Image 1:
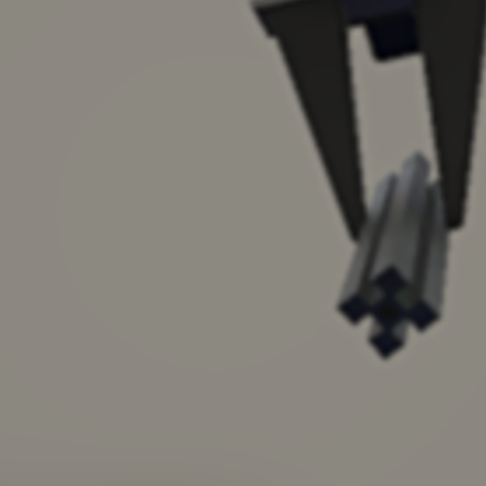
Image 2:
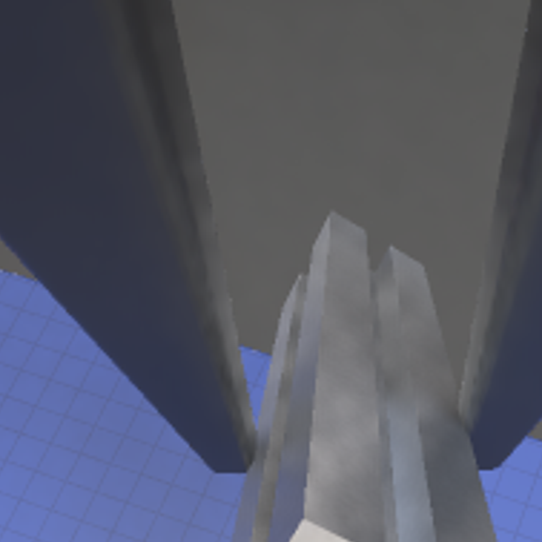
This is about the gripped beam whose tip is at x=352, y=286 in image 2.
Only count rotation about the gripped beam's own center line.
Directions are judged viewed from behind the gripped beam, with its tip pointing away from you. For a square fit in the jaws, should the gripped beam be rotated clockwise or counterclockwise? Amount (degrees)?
counterclockwise, 30 degrees
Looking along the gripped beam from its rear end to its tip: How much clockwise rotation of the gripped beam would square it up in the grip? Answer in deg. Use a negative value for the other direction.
-30
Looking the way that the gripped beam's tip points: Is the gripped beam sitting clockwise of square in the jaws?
yes
